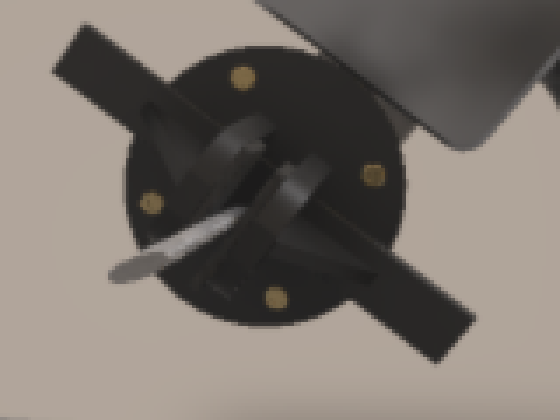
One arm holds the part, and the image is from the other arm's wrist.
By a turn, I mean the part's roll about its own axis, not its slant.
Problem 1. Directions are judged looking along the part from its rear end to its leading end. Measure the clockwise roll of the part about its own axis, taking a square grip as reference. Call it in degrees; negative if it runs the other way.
-32
